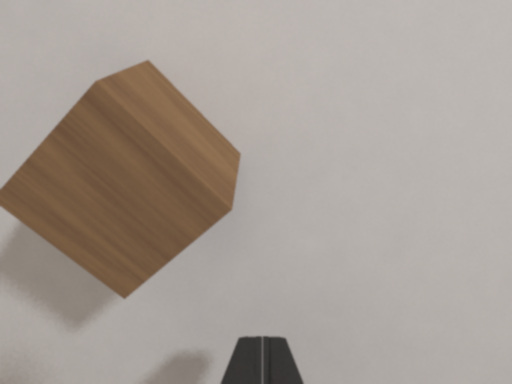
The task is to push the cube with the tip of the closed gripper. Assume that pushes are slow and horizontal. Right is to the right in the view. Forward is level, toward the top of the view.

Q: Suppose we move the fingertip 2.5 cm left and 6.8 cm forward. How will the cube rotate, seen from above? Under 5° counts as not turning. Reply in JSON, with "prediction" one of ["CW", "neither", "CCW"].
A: {"prediction": "CCW"}

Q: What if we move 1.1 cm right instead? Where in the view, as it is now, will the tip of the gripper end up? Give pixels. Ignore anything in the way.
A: (293, 341)

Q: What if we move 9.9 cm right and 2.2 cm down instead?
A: (509, 300)
